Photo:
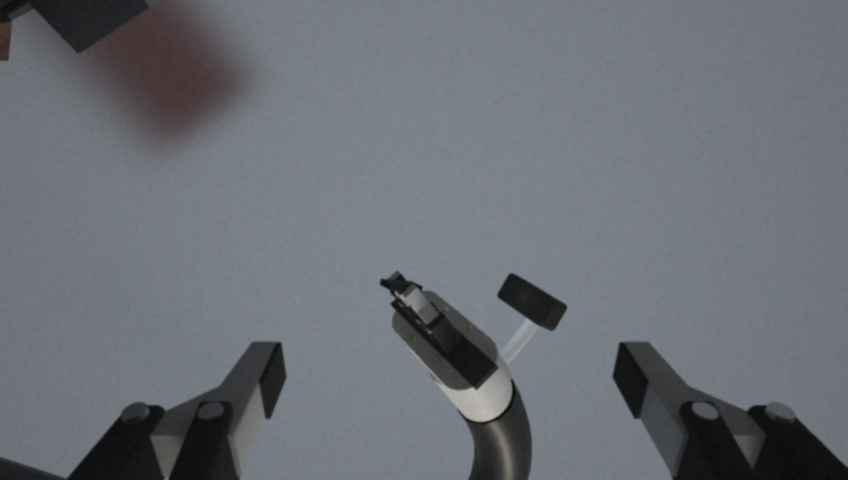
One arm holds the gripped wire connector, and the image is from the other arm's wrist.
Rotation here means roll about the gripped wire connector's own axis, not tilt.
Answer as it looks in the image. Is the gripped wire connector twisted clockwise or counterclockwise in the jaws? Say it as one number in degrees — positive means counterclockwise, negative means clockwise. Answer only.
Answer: +10
